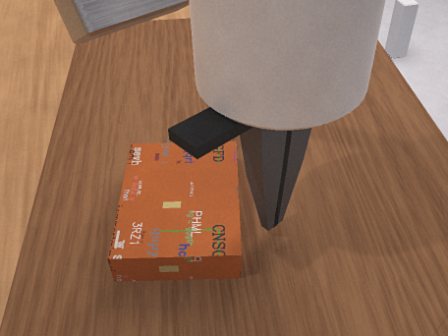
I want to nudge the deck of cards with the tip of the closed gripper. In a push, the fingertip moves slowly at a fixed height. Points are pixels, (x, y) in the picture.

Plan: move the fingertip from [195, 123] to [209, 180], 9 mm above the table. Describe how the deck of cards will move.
It slides, and turns clockwise by about 15° (seen from above).
